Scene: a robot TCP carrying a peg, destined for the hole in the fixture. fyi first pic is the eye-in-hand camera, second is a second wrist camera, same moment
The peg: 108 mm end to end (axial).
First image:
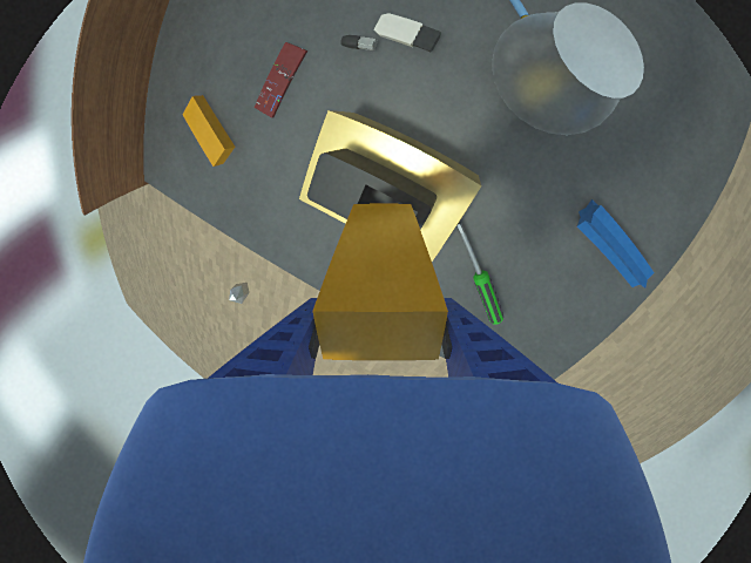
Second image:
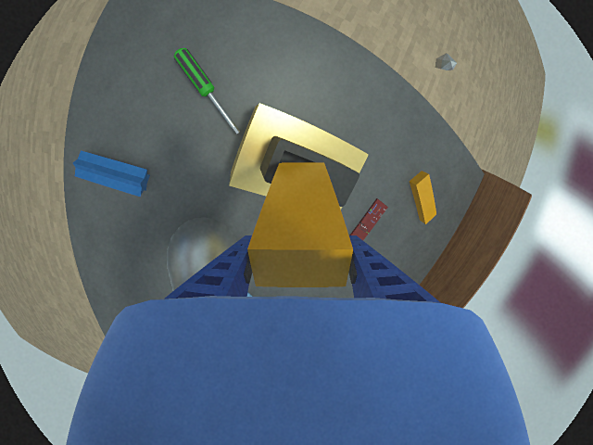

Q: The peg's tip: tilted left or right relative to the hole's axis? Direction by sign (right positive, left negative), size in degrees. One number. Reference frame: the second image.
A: 16.7

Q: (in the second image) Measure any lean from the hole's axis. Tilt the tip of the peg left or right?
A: Left

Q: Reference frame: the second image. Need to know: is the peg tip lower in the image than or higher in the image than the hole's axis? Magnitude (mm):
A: 0 mm

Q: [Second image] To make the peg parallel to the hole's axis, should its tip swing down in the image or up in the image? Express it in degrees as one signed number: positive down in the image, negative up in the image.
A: 1.7

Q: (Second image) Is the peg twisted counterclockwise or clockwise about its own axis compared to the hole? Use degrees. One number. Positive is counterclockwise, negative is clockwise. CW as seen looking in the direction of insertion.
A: 24.8

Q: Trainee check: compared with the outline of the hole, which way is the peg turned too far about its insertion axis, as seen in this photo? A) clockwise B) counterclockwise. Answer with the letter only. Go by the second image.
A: B
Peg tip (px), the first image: (382, 218)
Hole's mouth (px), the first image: (384, 211)
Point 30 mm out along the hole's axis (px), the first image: (369, 227)
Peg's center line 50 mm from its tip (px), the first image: (381, 250)
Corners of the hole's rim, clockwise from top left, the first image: (365, 184), (417, 212), (402, 239), (353, 212)
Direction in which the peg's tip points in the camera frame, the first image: [0.00, -0.53, 0.85]
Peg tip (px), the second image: (301, 174)
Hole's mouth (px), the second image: (300, 170)
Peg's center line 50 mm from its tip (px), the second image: (301, 200)
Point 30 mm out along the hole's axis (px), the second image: (311, 180)
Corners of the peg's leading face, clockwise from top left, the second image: (279, 162), (324, 162), (323, 185), (280, 185)
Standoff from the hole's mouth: 12 mm
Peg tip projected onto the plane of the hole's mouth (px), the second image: (297, 170)
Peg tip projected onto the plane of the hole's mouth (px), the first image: (387, 212)
